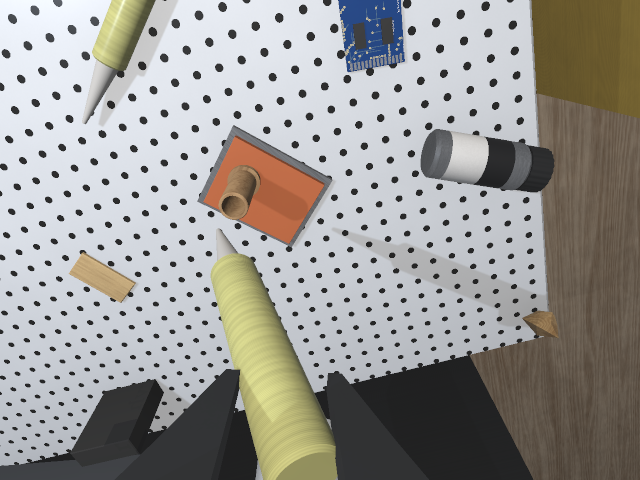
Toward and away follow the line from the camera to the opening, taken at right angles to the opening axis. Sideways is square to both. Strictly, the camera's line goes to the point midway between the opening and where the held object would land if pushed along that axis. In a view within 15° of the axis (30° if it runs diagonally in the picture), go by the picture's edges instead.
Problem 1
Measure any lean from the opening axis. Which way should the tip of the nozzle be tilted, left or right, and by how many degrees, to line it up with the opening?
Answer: Right, 18 degrees

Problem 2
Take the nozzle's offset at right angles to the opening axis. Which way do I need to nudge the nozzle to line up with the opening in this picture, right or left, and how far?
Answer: Right, 2 mm

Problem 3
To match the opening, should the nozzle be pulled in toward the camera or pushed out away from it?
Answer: Pulled in

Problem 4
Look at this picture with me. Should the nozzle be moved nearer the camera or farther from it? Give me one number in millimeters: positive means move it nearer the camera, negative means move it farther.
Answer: +2 mm
